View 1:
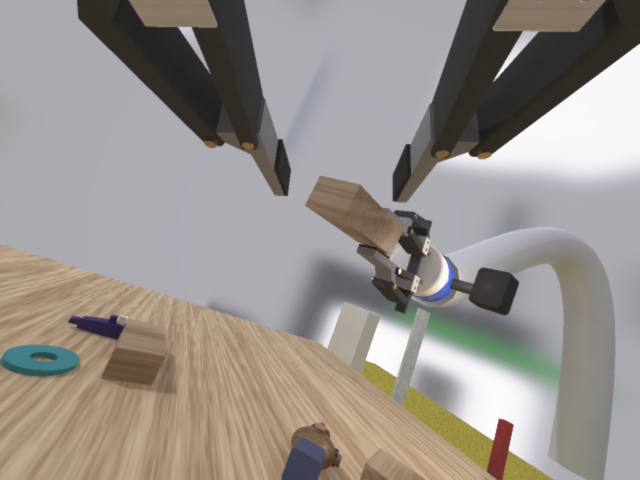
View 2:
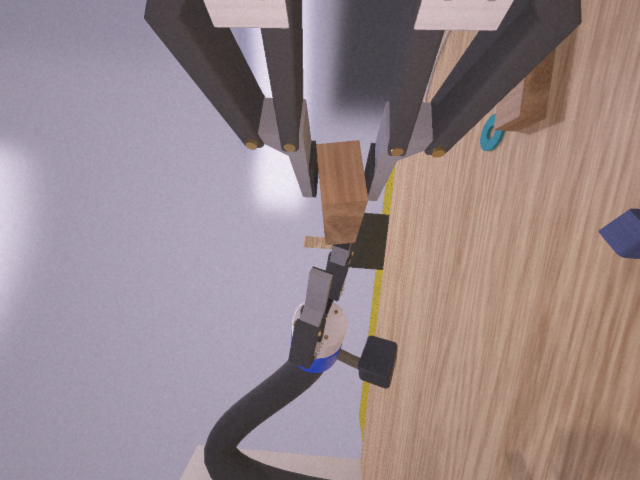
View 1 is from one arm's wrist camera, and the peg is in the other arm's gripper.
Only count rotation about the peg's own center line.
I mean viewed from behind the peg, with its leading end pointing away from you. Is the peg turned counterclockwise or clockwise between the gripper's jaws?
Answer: counterclockwise
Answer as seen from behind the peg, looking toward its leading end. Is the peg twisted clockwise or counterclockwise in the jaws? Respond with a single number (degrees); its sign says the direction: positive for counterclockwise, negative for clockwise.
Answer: +9
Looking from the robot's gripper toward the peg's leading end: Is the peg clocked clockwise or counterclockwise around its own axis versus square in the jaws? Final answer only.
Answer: counterclockwise
